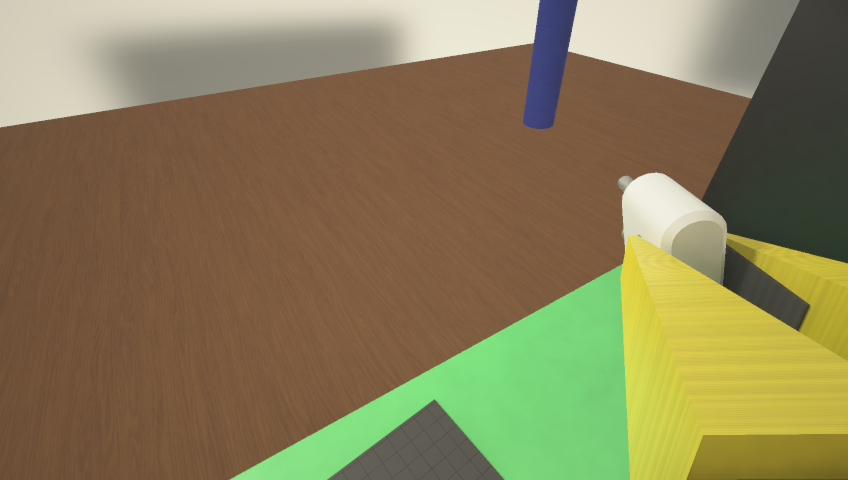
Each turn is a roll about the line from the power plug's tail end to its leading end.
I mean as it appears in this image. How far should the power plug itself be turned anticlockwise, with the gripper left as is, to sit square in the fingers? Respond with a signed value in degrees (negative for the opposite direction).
-13.2
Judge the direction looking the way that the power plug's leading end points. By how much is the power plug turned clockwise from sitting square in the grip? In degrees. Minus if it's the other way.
-13.2
